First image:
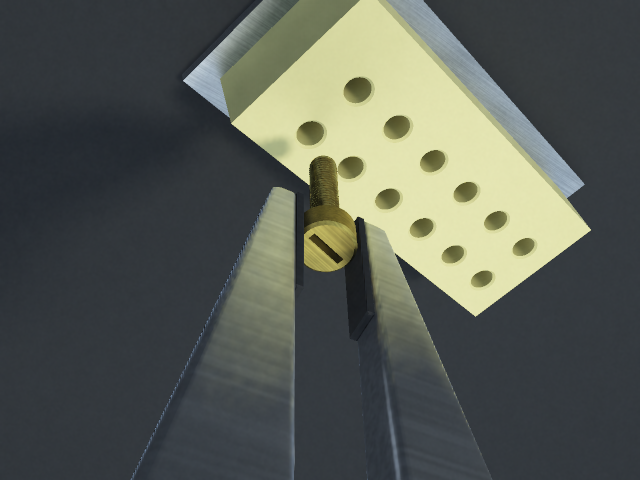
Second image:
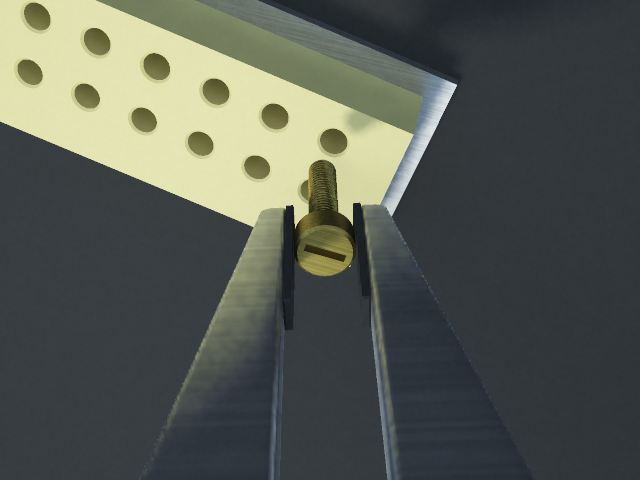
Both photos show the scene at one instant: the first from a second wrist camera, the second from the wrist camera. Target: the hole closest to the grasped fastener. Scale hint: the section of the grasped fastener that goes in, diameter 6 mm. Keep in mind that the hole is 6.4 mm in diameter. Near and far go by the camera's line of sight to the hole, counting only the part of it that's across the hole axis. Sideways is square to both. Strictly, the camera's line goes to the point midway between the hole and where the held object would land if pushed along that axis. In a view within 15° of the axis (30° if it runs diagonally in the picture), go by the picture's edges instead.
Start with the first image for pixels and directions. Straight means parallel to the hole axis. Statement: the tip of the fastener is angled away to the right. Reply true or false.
true

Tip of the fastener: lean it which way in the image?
Left

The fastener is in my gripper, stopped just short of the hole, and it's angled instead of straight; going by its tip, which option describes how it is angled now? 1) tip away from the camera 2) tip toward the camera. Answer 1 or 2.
1
